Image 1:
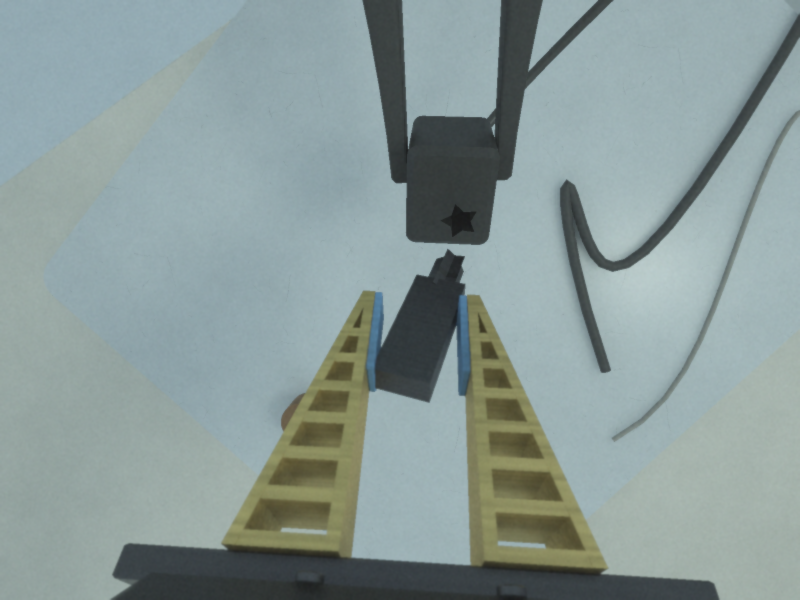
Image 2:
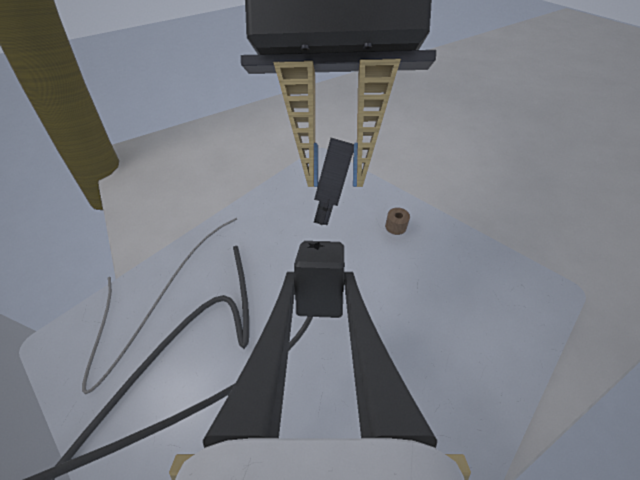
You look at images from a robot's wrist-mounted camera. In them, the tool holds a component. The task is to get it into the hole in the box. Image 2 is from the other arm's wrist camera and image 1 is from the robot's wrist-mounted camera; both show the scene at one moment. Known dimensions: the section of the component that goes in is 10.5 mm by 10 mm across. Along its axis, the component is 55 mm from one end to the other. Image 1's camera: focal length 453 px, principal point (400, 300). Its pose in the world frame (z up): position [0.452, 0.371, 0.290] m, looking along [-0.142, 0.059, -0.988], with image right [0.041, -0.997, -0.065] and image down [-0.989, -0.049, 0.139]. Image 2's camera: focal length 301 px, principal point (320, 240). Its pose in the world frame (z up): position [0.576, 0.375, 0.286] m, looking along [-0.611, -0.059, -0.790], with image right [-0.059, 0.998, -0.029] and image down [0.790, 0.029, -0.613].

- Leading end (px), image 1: (452, 261)
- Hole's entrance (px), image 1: (459, 221)
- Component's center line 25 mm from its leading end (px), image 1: (431, 309)
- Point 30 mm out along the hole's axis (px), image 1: (462, 266)
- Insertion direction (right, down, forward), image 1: [0.08, -0.60, 0.80]
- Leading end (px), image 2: (319, 223)
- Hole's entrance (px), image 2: (315, 245)
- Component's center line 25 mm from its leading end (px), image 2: (329, 187)
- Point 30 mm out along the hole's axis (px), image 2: (315, 202)
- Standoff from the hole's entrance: 13 mm
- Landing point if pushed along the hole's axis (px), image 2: (319, 240)
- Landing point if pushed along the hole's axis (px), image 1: (451, 242)

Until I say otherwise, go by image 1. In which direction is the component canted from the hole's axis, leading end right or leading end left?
Right

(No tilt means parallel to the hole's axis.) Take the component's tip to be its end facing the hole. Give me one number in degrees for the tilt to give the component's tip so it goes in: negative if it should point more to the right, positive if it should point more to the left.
+15°

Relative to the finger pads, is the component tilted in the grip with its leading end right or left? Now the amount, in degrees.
16° right

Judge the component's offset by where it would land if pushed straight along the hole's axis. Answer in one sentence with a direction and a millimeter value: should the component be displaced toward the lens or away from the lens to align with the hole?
It should be displaced 8 mm toward the lens.

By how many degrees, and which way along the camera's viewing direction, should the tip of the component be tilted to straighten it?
5° away from the camera

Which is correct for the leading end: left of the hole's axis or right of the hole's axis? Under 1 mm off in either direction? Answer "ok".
Left

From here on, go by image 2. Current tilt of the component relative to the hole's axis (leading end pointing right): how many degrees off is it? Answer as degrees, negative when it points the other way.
-15
